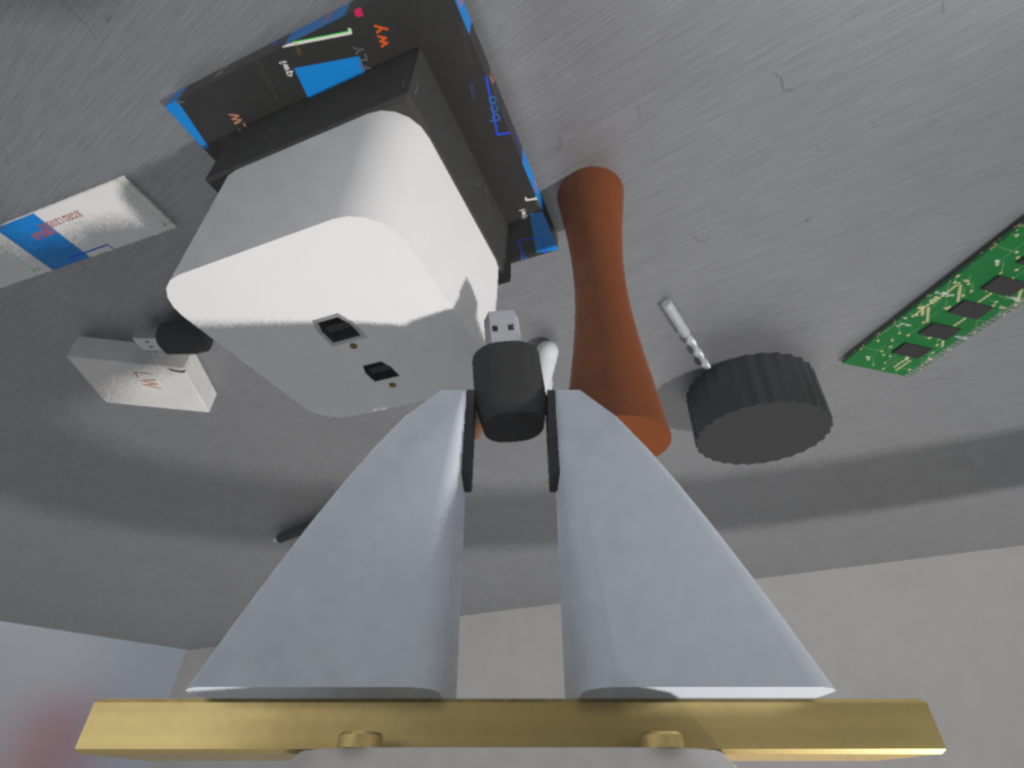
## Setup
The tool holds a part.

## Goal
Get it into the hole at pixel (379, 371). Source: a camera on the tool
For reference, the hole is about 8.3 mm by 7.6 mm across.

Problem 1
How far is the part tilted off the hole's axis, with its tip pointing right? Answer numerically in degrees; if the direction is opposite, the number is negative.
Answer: -6.2

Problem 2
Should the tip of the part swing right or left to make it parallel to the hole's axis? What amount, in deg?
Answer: Right, 6.2 deg

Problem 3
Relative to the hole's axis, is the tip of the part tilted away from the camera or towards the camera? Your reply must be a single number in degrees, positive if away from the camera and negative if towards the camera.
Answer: 4.0

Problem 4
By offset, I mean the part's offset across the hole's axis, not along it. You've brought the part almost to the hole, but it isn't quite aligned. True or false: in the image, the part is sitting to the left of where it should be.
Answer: False

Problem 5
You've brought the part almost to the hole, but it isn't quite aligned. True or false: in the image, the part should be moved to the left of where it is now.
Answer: True

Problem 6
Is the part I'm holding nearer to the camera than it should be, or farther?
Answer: It's nearer than it should be.

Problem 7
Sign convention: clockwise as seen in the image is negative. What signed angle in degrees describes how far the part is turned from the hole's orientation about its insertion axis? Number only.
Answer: -21.8

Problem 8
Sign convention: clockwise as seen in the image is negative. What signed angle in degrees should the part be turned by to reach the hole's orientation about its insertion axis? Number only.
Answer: 21.8

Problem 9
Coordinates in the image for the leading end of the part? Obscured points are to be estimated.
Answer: (500, 321)

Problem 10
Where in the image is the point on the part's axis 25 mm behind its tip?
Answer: (511, 408)

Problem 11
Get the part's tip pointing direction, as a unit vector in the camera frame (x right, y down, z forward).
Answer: [-0.10, -0.79, 0.61]

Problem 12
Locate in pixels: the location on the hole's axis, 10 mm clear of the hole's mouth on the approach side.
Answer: (373, 402)

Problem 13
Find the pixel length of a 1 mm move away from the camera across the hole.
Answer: 2.1

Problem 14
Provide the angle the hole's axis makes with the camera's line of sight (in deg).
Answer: 55.1 deg

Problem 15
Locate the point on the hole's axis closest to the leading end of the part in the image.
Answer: (378, 376)

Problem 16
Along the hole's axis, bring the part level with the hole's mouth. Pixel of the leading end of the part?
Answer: (501, 316)

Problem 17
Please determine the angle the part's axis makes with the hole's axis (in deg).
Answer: 7.3 deg
